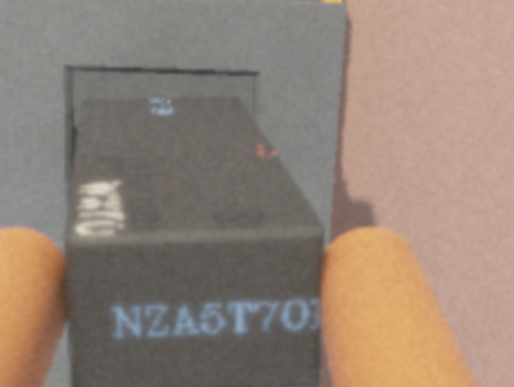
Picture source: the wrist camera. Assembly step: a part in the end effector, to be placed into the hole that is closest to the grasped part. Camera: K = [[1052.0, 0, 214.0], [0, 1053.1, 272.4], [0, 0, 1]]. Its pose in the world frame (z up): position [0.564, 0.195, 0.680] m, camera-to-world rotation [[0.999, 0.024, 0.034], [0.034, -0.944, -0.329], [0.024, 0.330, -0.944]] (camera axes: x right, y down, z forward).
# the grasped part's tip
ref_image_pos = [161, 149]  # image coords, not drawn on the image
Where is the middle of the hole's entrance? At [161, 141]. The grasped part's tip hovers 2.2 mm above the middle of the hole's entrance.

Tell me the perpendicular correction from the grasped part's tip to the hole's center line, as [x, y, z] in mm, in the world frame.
[-0.1, 1.1, 0.0]
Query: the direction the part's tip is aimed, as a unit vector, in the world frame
[-0.07, 0.00, -1.00]
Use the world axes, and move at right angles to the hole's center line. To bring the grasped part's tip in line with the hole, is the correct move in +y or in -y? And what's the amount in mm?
1 mm +y
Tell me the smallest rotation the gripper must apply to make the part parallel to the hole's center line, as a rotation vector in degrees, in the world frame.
[0, -4, 0]
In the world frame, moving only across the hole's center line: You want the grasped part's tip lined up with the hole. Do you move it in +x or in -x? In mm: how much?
0 mm
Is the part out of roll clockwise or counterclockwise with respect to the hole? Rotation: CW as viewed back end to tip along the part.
counterclockwise
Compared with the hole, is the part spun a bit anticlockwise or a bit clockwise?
anticlockwise
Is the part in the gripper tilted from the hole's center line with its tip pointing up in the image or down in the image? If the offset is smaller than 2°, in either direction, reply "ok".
ok
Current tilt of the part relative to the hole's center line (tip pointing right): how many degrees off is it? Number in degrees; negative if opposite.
-4
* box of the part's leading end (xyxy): [87, 100, 233, 197]
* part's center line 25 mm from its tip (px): [168, 182]
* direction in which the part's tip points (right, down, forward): [-0.09, -0.33, 0.94]
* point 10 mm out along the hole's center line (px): [160, 152]
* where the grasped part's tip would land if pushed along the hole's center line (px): [162, 146]
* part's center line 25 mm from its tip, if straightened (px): [158, 181]
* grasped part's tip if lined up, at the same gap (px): [161, 143]
